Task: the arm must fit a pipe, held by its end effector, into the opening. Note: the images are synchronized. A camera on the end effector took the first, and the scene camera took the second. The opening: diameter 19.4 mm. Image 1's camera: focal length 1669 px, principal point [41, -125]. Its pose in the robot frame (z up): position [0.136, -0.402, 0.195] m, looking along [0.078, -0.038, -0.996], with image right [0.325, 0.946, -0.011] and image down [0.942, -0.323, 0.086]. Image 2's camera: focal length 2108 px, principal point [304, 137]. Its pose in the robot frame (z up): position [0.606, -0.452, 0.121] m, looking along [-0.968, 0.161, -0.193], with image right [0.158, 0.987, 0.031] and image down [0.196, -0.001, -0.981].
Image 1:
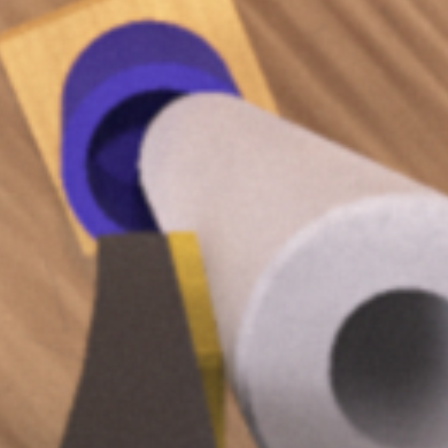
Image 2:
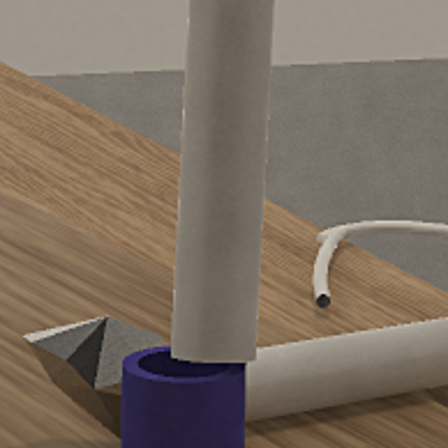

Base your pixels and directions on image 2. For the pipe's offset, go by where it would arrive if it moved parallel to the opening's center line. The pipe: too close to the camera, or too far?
Too close
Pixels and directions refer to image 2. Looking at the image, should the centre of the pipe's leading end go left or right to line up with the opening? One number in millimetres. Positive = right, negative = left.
-5.9
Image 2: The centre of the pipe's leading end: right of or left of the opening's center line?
right
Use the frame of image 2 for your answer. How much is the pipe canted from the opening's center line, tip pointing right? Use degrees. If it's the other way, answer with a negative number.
-2
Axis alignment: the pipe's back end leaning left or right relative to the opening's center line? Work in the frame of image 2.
right
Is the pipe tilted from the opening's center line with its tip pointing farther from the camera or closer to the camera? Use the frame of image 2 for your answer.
closer
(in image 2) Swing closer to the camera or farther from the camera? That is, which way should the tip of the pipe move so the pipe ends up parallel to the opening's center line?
farther
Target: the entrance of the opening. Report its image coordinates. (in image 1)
[162, 164]
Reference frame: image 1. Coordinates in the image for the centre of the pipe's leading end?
[211, 164]
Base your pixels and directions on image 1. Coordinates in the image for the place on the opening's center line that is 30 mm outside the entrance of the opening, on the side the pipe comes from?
[179, 237]
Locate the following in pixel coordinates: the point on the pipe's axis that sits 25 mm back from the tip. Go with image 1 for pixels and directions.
[230, 183]
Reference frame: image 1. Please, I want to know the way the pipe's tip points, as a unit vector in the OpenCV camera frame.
[0.02, 0.09, 1.00]
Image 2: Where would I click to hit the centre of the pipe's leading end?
[213, 357]
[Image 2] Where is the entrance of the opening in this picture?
[184, 363]
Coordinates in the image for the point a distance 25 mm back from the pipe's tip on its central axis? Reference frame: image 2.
[219, 236]
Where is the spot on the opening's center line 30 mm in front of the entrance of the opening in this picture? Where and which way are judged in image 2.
[187, 222]
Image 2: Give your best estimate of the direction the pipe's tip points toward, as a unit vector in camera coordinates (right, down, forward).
[-0.05, 1.00, 0.02]
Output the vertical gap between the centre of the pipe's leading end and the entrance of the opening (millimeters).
1.7
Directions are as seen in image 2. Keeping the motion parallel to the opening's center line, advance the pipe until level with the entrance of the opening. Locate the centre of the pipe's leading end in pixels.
[213, 365]
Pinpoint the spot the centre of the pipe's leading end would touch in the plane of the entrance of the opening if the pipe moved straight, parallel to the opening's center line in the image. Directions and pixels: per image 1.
[210, 160]
